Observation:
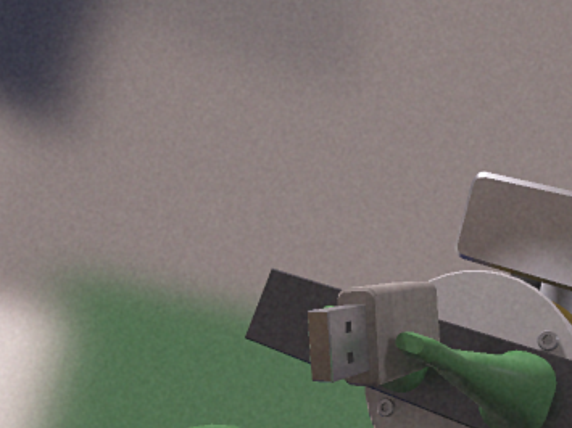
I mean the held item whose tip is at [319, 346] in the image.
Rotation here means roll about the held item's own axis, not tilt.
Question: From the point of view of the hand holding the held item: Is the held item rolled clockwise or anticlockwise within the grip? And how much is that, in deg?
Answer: Clockwise, 16 degrees
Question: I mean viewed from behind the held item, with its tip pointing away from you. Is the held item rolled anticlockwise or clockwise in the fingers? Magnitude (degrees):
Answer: Clockwise, 16 degrees
